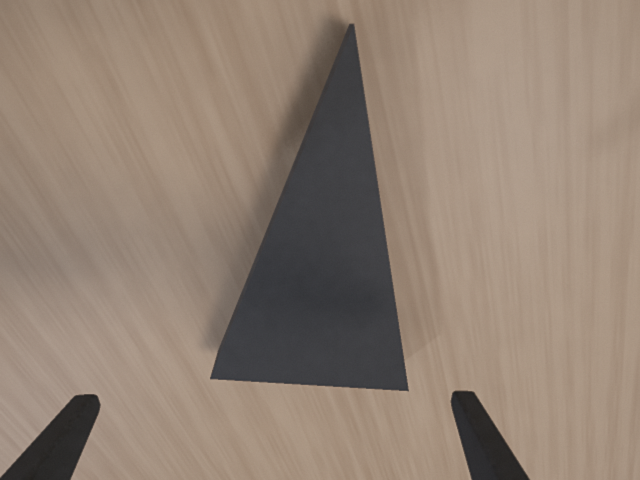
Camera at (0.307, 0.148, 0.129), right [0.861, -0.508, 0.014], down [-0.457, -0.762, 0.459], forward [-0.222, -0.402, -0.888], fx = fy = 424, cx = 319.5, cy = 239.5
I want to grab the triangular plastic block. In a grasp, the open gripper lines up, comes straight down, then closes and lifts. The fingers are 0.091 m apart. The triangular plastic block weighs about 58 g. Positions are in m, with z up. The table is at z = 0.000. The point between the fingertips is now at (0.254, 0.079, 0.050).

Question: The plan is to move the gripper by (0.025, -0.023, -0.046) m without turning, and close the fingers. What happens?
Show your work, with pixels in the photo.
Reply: Open fingertips: (254, 312) and (504, 311)
Their height above the table: 0.004 m
Way in: a finger hits the triangular plastic block at (237, 328).
Answer: A finger hits the triangular plastic block on the way in.

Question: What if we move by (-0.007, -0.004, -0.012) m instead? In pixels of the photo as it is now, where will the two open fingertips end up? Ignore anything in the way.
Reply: (110, 385) and (422, 382)
